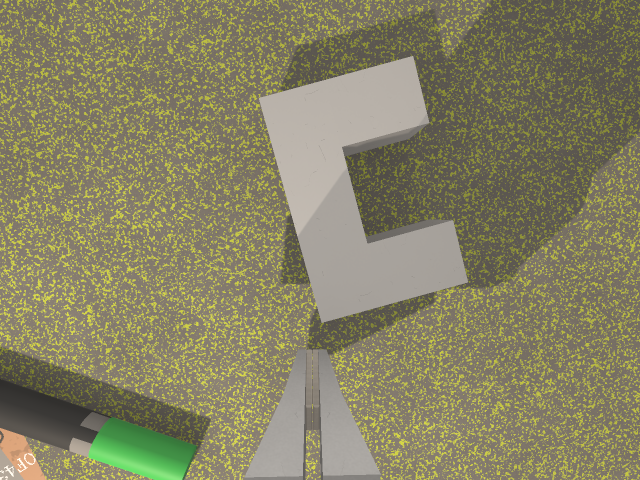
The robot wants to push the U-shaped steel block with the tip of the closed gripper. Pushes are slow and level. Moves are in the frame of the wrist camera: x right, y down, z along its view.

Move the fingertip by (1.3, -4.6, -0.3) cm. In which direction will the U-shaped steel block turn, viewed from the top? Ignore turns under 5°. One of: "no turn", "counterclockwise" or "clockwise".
no turn

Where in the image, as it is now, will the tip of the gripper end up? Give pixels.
(343, 255)

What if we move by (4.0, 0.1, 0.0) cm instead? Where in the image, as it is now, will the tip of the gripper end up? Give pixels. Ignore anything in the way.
(403, 362)

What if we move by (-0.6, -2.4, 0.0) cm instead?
(299, 304)
